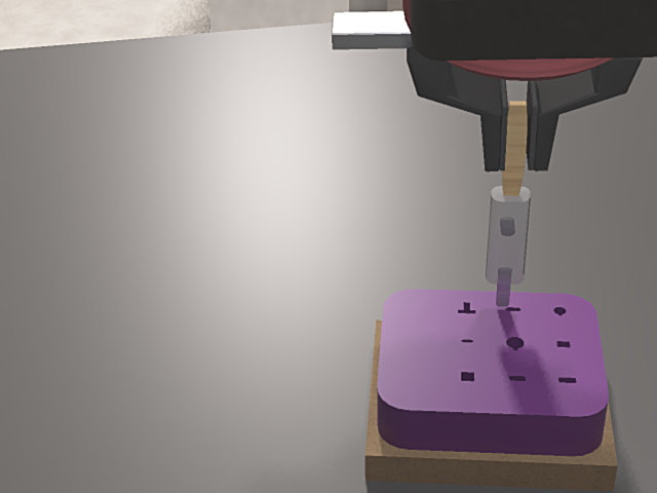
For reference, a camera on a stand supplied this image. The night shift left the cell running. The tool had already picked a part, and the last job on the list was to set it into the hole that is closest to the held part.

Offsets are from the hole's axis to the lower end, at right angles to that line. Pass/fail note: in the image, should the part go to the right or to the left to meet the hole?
To the right
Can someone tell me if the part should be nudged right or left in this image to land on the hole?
It should be nudged right.
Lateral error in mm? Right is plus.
-4 mm
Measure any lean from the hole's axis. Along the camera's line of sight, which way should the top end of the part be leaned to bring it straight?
Away from the camera
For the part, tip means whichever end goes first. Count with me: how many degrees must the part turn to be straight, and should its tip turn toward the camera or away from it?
3 degrees, toward the camera.
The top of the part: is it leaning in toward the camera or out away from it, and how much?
In toward the camera, 3 degrees
